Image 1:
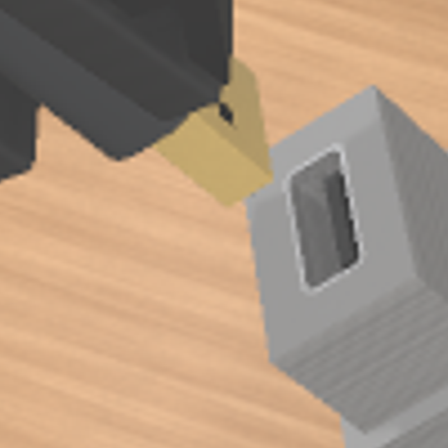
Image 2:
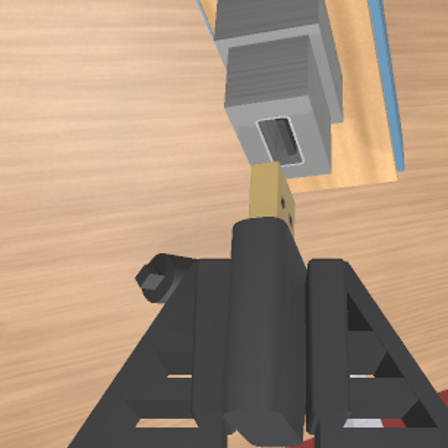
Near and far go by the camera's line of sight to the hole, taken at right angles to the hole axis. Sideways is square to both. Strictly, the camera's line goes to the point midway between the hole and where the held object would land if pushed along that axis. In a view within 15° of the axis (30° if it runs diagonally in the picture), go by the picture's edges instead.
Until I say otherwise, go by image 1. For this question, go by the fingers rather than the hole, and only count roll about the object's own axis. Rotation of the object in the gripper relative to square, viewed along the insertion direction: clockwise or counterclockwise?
Counterclockwise

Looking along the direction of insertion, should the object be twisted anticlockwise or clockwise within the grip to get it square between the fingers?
clockwise

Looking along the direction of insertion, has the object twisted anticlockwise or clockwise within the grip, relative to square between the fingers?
anticlockwise

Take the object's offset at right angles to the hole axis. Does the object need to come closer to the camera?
Yes.

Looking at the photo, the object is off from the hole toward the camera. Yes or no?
No

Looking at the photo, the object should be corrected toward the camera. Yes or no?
Yes
